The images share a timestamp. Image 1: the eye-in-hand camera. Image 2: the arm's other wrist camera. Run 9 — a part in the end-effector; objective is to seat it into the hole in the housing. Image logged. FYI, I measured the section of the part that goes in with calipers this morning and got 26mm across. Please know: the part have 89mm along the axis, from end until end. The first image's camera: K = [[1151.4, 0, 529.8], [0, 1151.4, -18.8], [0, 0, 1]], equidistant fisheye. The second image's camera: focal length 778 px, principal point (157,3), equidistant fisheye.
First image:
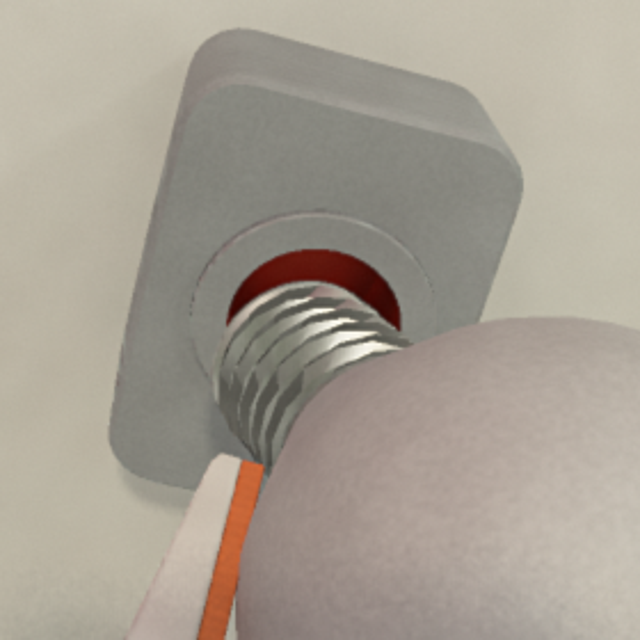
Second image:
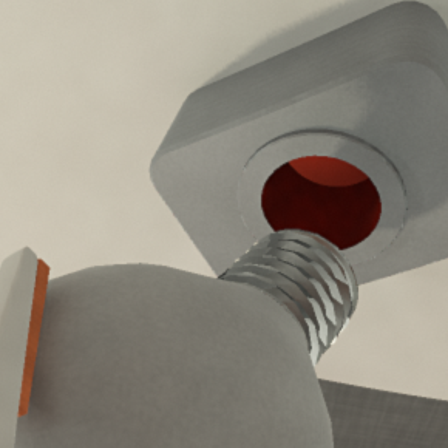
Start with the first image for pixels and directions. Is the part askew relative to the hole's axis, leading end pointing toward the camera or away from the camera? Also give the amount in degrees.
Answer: 1.3° away

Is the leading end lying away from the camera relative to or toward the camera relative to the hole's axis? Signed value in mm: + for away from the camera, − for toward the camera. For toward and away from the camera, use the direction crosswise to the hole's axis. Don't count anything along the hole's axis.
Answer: -5

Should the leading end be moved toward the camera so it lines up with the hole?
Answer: No

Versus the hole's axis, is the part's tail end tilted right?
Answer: Yes

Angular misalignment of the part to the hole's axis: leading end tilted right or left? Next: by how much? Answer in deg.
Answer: 20.2° left
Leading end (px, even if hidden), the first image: (295,362)
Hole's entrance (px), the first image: (314,327)
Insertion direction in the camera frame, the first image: [-0.24, -0.21, 0.95]
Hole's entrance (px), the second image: (320,206)
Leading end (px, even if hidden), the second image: (303,282)
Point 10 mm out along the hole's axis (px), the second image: (314,234)
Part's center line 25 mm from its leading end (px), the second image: (245,342)
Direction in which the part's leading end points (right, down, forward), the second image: [0.56, -0.16, 0.81]
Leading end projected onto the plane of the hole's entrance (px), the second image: (316,226)
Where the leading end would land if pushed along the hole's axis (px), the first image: (288,300)

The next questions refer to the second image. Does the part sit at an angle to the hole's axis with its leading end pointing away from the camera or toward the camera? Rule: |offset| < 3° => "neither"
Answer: Away
